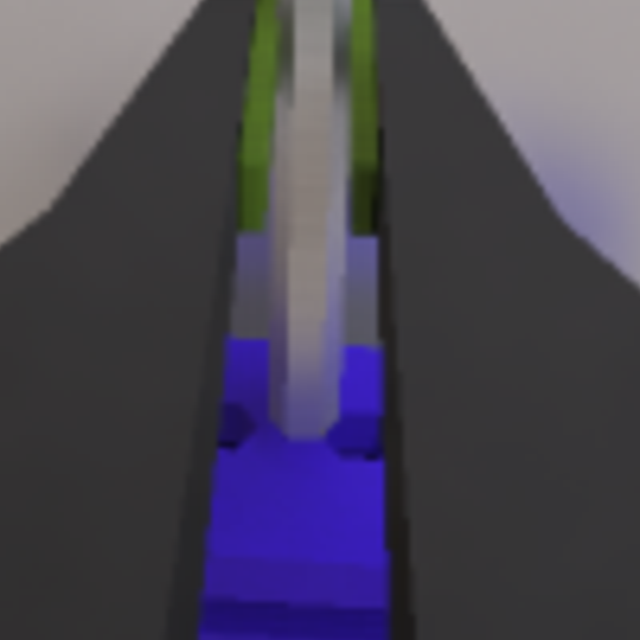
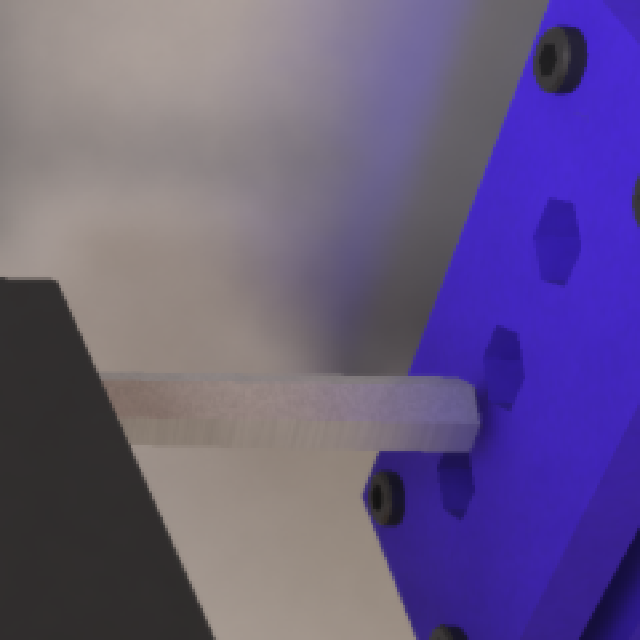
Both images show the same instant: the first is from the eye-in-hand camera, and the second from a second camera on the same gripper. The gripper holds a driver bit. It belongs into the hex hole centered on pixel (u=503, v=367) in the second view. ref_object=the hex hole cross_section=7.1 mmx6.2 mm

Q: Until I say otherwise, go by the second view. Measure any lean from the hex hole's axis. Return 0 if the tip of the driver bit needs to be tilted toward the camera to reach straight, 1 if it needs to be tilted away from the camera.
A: 1

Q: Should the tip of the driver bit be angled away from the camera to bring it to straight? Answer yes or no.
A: yes

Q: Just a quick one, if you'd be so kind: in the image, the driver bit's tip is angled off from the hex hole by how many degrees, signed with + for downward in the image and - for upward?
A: -2°

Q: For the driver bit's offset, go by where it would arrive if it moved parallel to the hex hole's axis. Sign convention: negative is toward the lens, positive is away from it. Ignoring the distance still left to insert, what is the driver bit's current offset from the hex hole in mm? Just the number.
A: 3

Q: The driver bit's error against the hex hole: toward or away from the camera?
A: Away

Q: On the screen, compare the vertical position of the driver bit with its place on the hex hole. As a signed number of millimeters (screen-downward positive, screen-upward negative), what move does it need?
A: -4 mm
